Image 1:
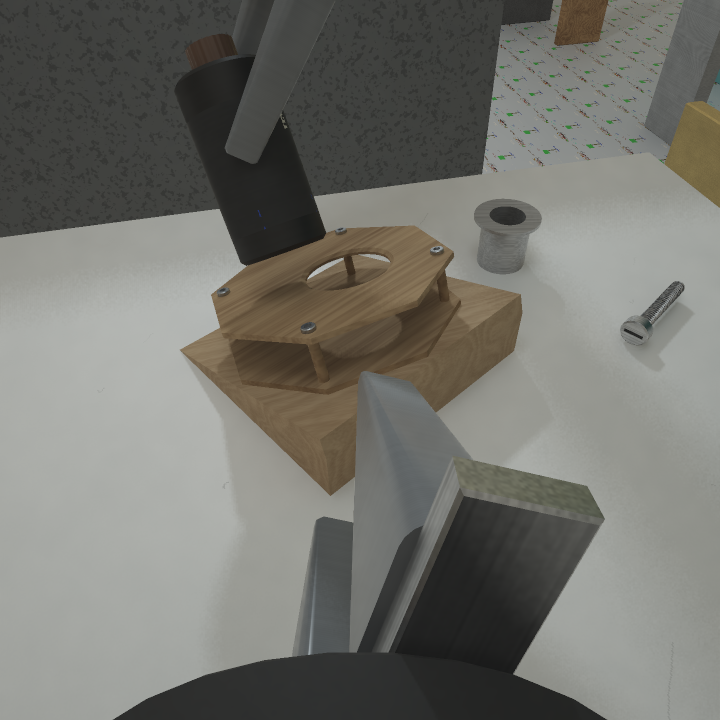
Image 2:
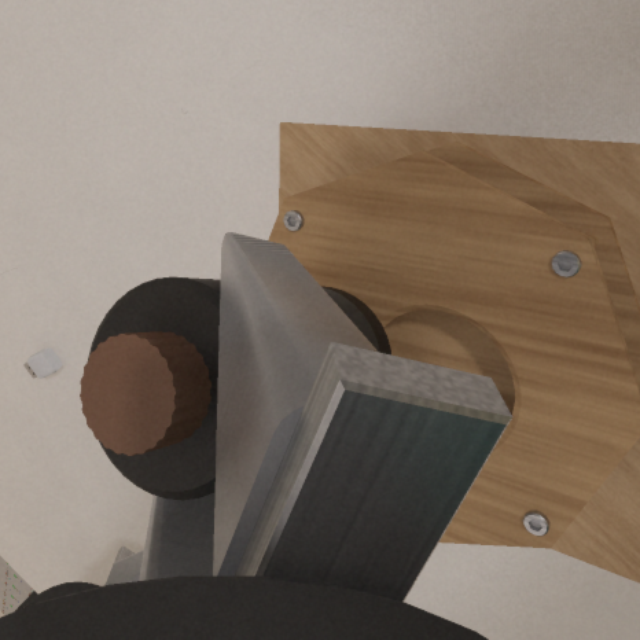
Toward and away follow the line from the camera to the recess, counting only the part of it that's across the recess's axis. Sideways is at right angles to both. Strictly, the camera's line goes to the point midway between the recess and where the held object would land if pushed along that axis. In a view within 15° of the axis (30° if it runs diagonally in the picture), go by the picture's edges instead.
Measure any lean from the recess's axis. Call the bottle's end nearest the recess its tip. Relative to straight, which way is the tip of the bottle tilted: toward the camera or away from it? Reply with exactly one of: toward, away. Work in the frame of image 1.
toward

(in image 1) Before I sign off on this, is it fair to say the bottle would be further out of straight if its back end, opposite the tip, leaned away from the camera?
Yes

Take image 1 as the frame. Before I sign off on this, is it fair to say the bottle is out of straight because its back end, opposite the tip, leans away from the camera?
Yes

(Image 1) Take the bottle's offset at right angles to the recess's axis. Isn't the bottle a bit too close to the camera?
Yes

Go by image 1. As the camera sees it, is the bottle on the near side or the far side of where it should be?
the near side

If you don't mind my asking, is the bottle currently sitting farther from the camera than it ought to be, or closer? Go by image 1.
closer

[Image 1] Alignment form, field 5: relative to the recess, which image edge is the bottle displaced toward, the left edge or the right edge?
Left edge

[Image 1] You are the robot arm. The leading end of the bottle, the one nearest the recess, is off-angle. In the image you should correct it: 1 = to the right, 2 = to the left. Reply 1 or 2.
2

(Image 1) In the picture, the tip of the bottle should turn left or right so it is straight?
left
